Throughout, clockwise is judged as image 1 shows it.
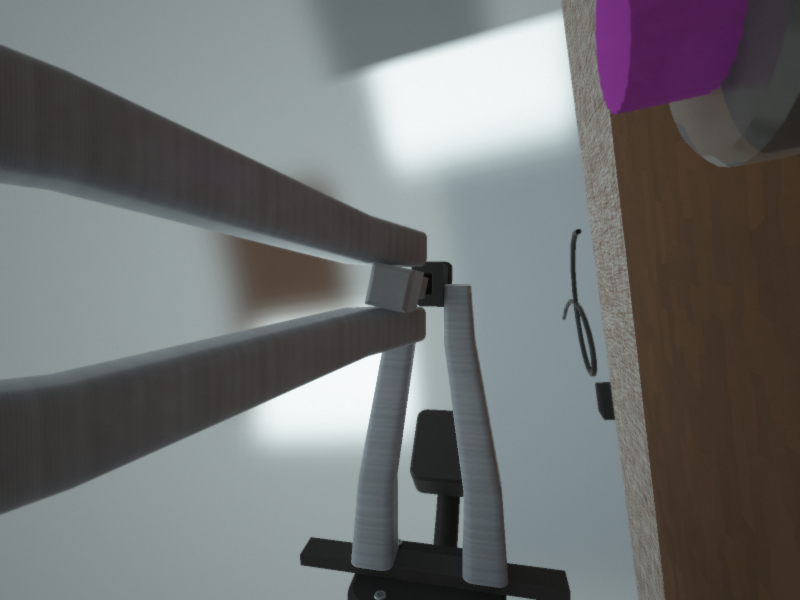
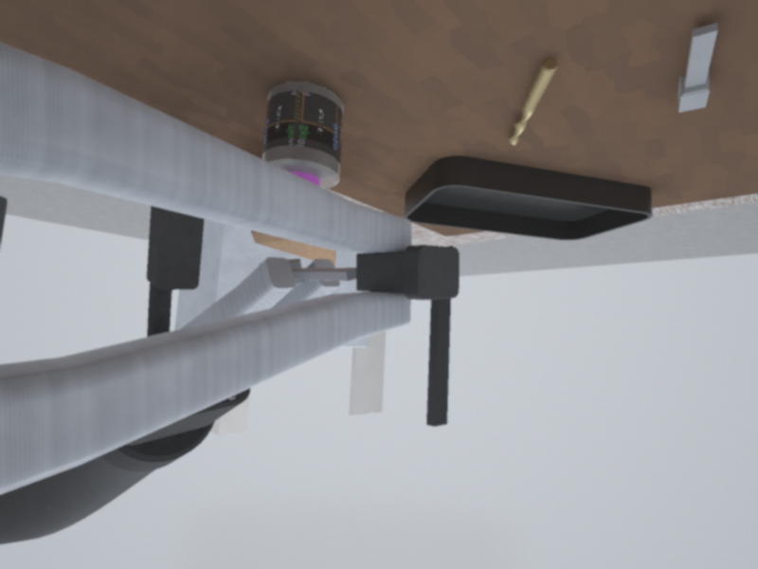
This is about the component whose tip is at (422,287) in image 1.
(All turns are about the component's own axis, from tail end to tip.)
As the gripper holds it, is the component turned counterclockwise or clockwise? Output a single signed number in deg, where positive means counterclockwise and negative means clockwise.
-11
